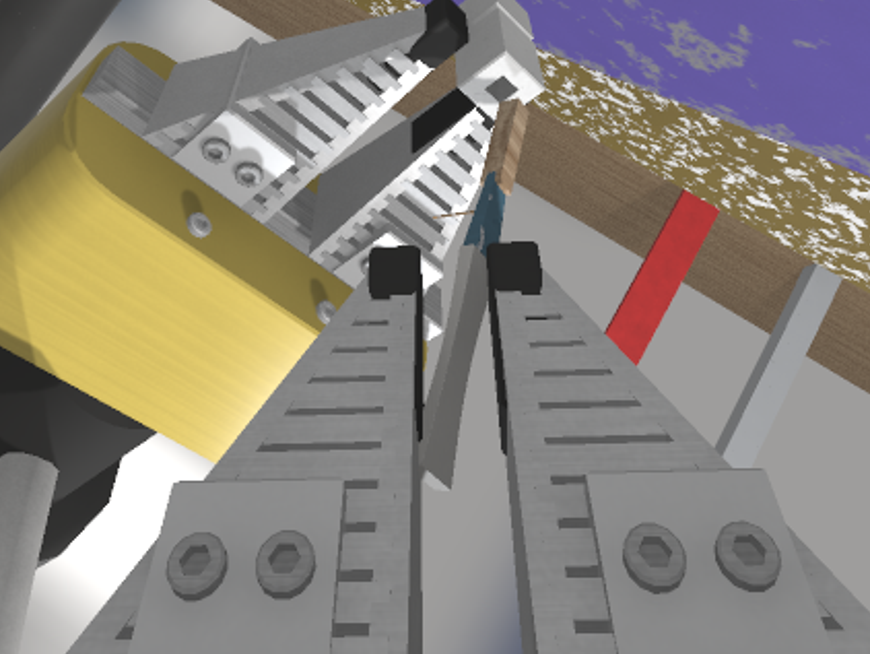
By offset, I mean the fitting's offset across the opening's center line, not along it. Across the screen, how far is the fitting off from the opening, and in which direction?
2 mm to the right
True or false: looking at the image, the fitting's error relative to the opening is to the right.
True
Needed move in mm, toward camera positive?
2 mm
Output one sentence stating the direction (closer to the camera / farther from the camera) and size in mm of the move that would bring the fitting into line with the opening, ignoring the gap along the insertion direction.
Move it 2 mm closer to the camera.
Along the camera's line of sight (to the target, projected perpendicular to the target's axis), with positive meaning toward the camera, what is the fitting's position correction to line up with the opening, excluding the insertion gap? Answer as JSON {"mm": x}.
{"mm": 2}
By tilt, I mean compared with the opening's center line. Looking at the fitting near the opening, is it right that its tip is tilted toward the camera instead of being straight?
Yes
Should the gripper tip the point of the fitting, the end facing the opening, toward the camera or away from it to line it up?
Away from it
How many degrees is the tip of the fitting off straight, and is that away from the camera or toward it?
10.0°, toward the camera
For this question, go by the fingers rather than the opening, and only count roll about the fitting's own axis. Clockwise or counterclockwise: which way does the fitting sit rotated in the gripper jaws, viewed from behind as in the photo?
Counterclockwise
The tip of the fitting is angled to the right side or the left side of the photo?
It is angled to the right side.
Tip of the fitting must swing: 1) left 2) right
1
